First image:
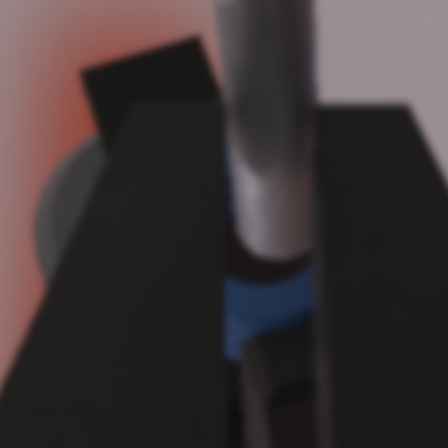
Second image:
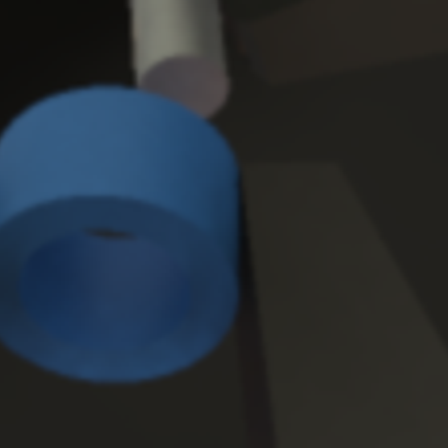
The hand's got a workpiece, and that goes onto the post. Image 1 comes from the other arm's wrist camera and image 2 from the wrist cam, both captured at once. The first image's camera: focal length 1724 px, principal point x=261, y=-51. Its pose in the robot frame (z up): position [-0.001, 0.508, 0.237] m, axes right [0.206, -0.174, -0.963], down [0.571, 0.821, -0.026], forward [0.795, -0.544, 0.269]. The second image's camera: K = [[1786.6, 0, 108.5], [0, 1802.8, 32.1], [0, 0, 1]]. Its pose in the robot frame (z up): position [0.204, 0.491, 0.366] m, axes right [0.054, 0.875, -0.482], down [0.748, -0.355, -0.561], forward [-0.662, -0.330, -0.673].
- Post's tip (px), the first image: x=280, y=220
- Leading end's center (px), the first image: x=261, y=224
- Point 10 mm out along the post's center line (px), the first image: x=284, y=277
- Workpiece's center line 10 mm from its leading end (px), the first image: x=261, y=267
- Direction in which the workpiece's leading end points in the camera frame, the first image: [0.00, -0.53, -0.85]
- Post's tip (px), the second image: x=182, y=89
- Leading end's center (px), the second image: x=115, y=180
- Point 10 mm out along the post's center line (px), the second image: x=191, y=183
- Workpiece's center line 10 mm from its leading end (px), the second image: x=105, y=286
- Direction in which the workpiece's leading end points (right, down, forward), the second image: [0.07, -0.62, 0.78]
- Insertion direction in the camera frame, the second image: [-0.03, -0.63, 0.78]
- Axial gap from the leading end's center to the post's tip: 9.7 mm
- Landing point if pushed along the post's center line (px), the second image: x=111, y=89
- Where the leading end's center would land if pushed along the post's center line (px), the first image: x=256, y=167
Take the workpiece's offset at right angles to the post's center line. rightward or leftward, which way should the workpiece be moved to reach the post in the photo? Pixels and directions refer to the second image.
rightward
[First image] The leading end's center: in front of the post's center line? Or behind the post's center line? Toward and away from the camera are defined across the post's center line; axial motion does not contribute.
Behind
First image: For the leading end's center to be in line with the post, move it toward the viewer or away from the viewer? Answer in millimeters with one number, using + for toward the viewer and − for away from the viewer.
5.1
